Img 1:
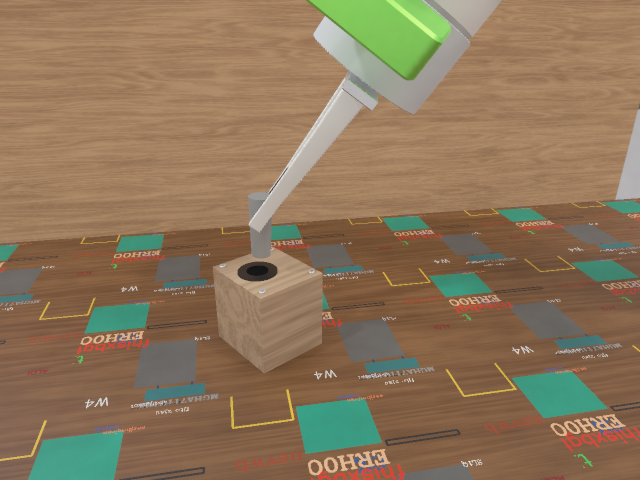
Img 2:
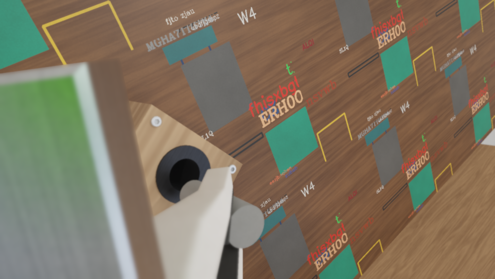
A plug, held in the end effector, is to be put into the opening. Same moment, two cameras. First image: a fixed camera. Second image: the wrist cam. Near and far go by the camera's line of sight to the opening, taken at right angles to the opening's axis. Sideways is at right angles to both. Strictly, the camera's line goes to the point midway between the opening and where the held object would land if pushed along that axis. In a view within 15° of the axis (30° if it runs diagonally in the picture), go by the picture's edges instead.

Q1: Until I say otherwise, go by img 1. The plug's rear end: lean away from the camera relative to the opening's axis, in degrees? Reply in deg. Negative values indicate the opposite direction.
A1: 0

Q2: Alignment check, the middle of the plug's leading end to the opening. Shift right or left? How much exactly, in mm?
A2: left, 3.1 mm

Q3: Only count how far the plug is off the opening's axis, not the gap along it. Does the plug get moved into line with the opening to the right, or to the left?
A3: left

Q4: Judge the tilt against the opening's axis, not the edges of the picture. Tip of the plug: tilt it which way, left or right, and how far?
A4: 2° to the right

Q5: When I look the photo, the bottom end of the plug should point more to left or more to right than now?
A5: right

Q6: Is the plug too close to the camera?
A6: No.

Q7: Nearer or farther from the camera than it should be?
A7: farther

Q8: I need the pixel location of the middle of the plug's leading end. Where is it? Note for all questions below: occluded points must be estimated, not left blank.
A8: (261, 254)

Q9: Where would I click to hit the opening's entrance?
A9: (257, 270)

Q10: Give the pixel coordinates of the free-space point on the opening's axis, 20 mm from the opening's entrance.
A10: (256, 245)

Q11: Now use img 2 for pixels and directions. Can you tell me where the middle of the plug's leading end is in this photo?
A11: (193, 194)

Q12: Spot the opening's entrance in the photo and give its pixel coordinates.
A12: (184, 175)

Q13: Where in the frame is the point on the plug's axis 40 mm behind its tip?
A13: (239, 222)

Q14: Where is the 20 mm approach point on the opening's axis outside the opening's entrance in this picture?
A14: (205, 184)

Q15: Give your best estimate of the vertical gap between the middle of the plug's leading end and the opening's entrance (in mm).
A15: 9.5 mm

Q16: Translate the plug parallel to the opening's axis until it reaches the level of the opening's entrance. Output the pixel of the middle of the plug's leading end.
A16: (184, 189)

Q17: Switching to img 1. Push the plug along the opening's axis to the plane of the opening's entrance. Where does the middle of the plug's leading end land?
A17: (261, 266)
